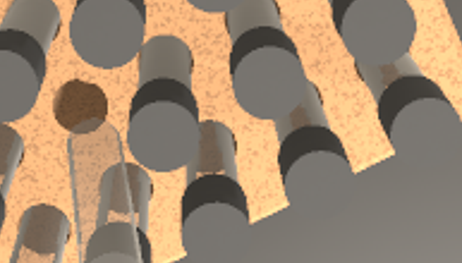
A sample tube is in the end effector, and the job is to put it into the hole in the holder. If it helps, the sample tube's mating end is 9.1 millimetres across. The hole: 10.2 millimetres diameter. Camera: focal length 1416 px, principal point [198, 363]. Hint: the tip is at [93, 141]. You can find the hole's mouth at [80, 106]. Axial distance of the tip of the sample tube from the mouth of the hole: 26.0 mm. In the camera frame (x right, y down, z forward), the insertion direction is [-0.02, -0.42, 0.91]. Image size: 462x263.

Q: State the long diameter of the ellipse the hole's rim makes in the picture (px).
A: 56 px
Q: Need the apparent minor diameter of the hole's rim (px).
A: 54 px
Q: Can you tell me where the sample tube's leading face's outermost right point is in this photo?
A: [118, 139]
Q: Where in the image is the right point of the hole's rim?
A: [108, 106]
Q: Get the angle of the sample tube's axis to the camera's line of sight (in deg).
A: 27 degrees
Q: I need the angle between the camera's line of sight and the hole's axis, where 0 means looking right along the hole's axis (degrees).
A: 15 degrees
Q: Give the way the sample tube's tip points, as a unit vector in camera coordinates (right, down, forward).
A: [-0.12, -0.59, 0.80]
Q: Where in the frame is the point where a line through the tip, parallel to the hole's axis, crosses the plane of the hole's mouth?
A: [101, 102]
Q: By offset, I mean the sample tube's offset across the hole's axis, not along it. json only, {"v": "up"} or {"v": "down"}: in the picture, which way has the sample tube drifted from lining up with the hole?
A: {"v": "up"}
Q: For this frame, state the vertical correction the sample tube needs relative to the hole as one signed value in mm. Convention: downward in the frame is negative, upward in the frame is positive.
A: -1 mm
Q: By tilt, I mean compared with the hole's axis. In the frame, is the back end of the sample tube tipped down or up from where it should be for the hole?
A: down
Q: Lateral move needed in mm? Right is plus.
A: -4 mm
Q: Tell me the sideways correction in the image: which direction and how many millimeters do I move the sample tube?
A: Left, 4 mm
